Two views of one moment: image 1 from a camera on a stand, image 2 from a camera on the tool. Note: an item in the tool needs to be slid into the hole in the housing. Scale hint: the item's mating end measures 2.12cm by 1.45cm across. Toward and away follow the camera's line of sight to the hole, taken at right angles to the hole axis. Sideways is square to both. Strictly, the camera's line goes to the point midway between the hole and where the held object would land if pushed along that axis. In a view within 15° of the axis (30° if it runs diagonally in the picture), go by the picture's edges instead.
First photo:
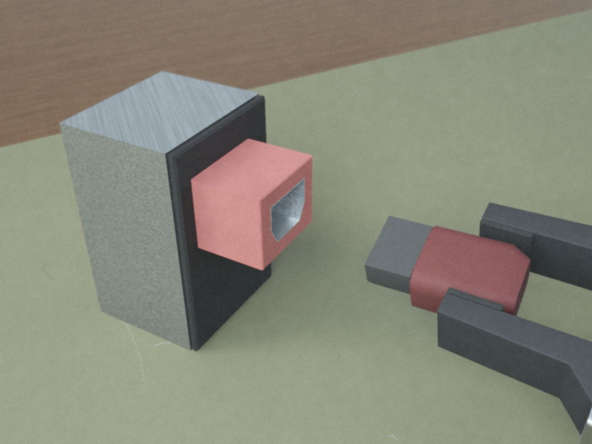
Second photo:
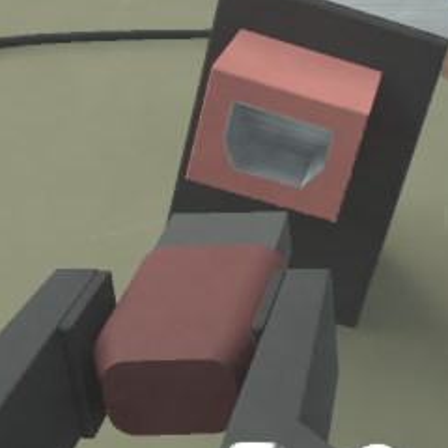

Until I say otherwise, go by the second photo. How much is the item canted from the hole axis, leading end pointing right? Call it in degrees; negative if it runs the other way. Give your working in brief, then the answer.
Leading end at (234, 246)
30 mm back along its center line: (197, 335)
If it were straight, that would be at (190, 337)
The difference has a component of 5.3 px right
At about 6.26 px/mm, that's 5.3 / 6.26 = 0.8 mm
Its back end leans asin(0.8 / 30) = 2° that way, so its leading end points left
=> -2
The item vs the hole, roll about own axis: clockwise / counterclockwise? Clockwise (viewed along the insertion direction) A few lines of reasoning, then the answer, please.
Across its leading end, its midline runs from (178, 247) to (290, 245)
Matched to the hole, that would run from (178, 231) to (289, 260)
So it's rolled about 19° counterclockwise
=> Counterclockwise
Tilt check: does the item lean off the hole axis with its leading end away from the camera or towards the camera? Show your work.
If it were straight, the item would be seen about 32° from end-on
It's seen about 31° from end-on
Its back end leans 32 - 31 = 1° towards the camera, so its leading end points away from the camera
=> Away
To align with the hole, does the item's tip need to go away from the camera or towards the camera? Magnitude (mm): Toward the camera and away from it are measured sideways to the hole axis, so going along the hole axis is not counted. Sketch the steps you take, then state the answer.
The second photo: leading end at (234, 246), hole at (275, 147)
The first photo: leading end at (378, 253), hole at (288, 211)
Let g be the gap along the axis, d the offset away from the second photo's camera, and s the offset to the right in the second photo
s ≈ 1.3 mm
In the second photo it looks 20.2 mm out along the axis: 0.45 g + 0.89 d - 0.01 s = 20.2
In the first photo it looks 32.5 mm out along the axis: 0.9 g + 0.2 d + 0.39 s = 32.5
Solving: g = 34.4 mm, d = 5.3 mm
=> Towards, 5.3 mm
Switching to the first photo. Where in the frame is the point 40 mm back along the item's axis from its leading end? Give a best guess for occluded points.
(500, 286)
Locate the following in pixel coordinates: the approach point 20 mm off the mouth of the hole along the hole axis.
(339, 227)
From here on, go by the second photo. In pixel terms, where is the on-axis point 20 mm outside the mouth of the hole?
(255, 187)
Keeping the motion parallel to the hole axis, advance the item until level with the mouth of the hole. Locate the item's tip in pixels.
(271, 170)
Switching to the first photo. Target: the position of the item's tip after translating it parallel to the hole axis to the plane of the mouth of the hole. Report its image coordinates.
(289, 224)
